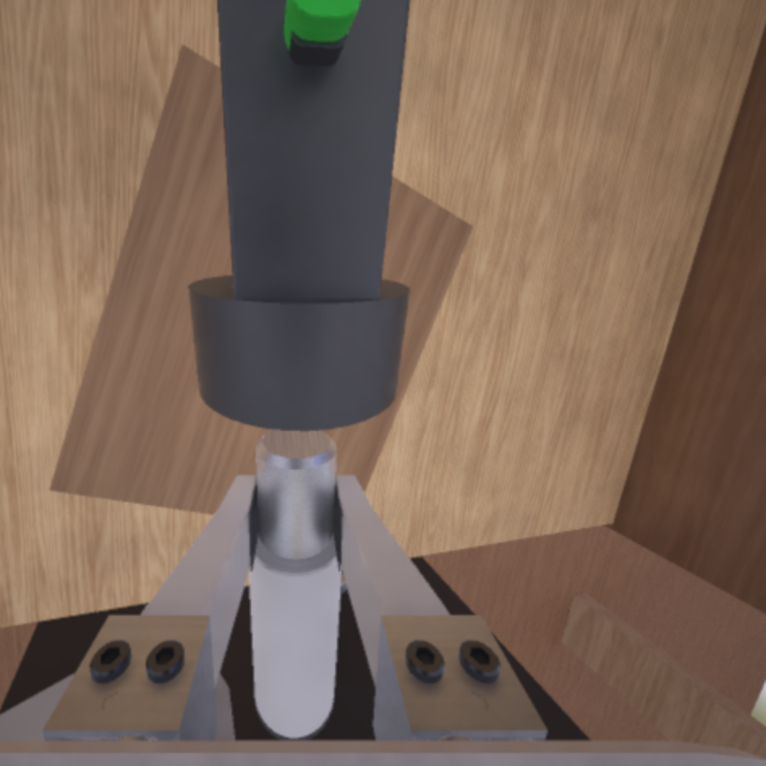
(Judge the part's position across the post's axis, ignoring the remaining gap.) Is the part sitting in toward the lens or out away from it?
in

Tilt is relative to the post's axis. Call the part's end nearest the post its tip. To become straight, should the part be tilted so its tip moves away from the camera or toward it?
It should be tilted so its tip moves toward the camera.

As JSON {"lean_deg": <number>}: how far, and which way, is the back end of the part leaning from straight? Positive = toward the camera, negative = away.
{"lean_deg": 3}
